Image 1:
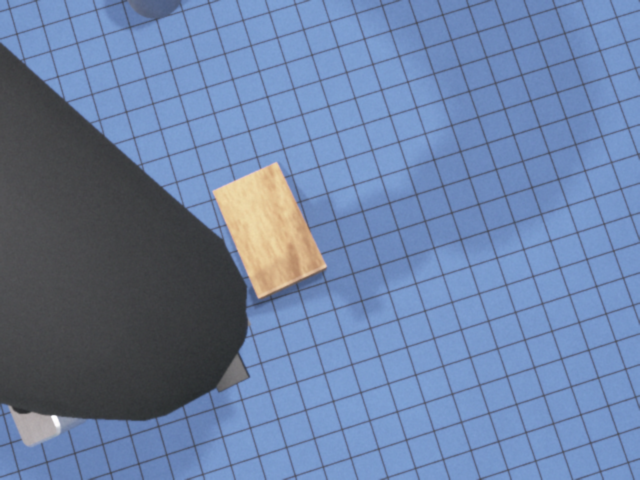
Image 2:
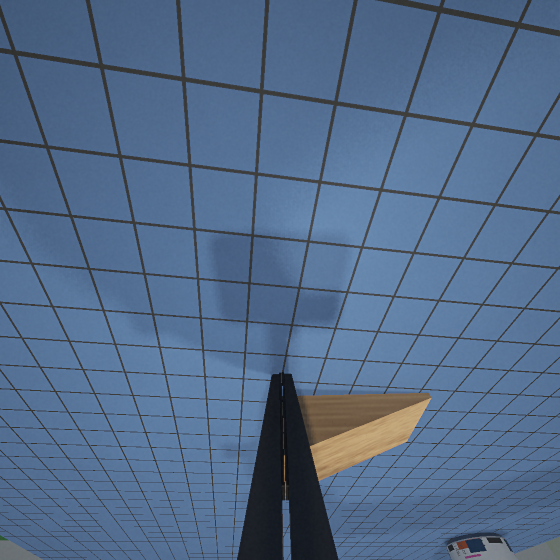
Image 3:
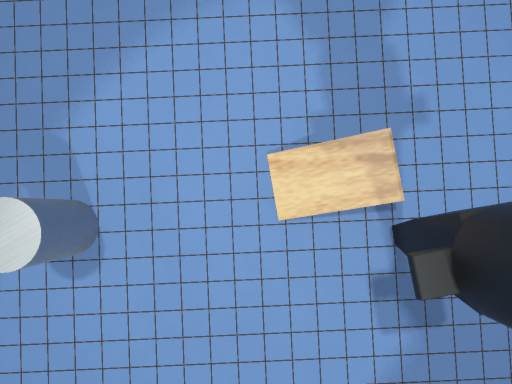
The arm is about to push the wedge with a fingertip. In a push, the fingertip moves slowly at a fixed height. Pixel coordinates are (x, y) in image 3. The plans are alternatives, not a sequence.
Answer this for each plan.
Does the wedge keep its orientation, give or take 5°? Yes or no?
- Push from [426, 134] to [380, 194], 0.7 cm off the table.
No
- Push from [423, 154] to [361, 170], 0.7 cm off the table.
Yes
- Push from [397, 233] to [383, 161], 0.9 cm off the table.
No
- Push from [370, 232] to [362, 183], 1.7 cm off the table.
No
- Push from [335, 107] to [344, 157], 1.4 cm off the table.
Yes
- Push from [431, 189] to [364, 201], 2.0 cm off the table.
No
